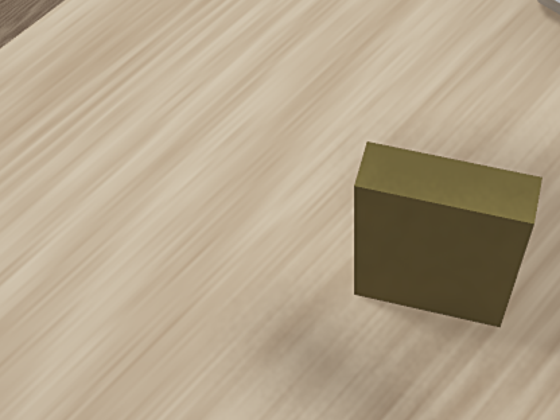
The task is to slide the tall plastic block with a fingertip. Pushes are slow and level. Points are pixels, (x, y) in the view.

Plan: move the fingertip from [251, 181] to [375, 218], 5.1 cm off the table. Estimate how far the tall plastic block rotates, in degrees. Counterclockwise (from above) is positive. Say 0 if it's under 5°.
0
